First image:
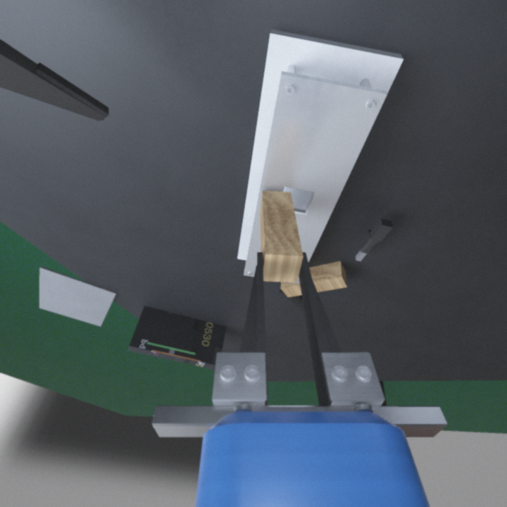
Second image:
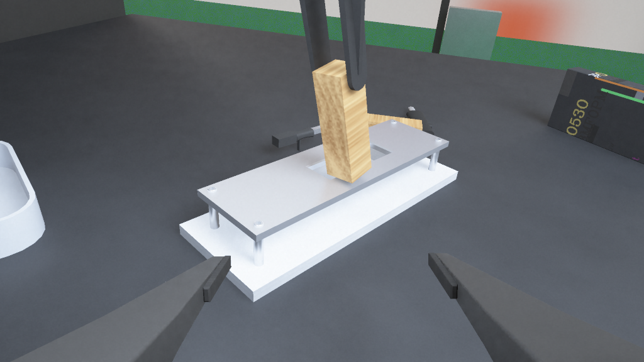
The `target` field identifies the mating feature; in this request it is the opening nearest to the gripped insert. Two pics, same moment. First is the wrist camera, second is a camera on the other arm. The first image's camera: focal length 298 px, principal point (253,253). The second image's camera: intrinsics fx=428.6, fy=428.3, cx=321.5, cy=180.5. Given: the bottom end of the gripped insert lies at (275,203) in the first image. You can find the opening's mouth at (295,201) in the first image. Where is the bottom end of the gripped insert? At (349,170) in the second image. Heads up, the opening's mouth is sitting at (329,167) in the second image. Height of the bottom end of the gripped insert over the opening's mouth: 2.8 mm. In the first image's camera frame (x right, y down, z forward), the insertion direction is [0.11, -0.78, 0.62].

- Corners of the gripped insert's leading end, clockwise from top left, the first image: (262,190), (290,192), (286,216), (259,214)
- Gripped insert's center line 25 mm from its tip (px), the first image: (277,226)
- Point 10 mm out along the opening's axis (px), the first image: (295,211)
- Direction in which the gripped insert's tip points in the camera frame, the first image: [0.00, -0.65, 0.76]
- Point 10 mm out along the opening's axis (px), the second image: (331,152)
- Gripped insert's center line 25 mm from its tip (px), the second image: (345,132)
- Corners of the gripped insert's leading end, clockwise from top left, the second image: (327,174), (346,159), (371,167), (352,183)
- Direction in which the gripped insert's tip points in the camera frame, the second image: [0.13, 0.81, 0.57]
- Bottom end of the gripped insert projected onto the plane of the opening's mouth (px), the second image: (348,174)
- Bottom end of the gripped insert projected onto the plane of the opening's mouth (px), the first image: (275,200)
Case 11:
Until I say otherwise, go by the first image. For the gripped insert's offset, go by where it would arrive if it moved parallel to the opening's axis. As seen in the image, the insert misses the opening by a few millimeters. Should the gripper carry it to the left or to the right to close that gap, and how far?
To the right, 13.2 mm
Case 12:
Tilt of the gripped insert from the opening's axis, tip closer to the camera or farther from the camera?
Farther
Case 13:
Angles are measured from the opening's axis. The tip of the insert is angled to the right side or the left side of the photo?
It is angled to the left side.
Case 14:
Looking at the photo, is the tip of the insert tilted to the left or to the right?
To the left.
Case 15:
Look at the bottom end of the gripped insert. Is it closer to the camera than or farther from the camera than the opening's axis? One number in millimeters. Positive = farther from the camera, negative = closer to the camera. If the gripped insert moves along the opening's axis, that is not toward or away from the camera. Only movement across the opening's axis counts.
0.5
